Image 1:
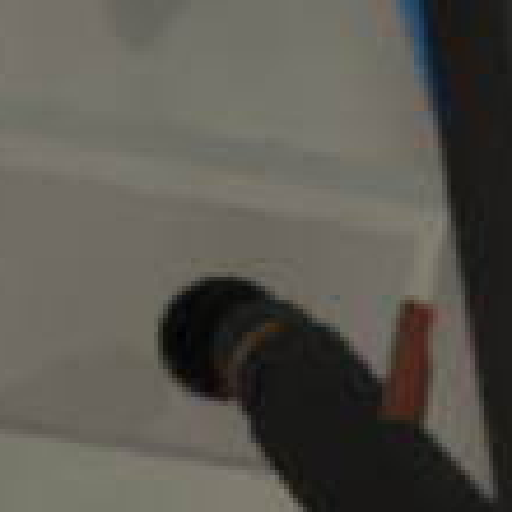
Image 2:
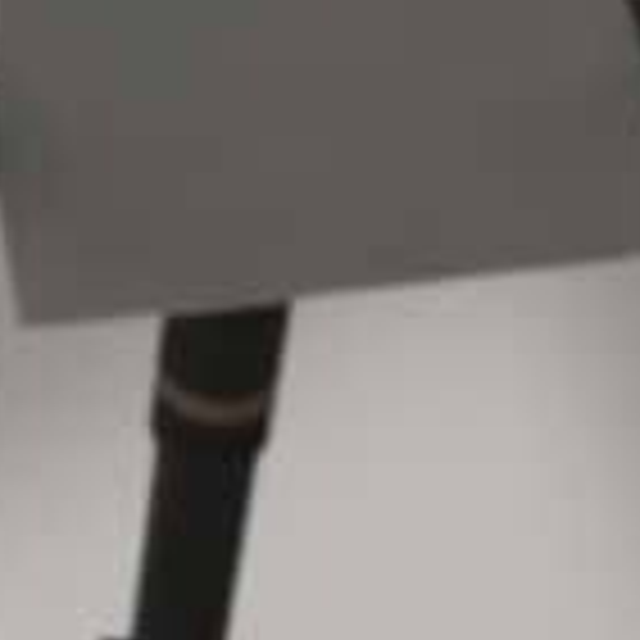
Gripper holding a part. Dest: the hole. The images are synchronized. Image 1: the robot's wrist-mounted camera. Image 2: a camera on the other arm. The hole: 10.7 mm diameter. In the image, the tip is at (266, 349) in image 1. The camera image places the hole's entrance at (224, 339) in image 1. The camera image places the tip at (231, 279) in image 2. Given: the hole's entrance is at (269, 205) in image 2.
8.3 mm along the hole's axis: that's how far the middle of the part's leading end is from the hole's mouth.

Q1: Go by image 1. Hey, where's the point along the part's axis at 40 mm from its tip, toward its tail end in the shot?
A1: (384, 498)
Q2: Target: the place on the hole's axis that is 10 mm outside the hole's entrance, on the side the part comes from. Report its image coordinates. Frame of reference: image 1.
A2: (223, 375)
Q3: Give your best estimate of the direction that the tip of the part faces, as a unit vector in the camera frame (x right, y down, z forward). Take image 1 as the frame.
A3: [-0.28, -0.29, 0.91]
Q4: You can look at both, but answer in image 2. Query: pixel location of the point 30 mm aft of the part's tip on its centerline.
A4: (190, 555)
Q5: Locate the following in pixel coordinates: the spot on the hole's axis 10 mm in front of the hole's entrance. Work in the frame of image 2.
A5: (280, 314)
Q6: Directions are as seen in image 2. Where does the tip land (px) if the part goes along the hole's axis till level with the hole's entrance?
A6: (220, 189)
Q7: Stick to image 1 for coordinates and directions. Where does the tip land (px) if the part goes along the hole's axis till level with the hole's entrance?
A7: (266, 320)
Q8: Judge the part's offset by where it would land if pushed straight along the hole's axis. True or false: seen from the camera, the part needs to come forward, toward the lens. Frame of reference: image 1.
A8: False
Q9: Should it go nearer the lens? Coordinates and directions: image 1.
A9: No
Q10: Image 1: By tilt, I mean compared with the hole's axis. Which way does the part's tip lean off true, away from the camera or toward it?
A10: Away
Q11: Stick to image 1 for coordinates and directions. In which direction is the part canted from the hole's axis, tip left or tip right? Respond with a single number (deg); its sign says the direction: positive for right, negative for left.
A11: -12
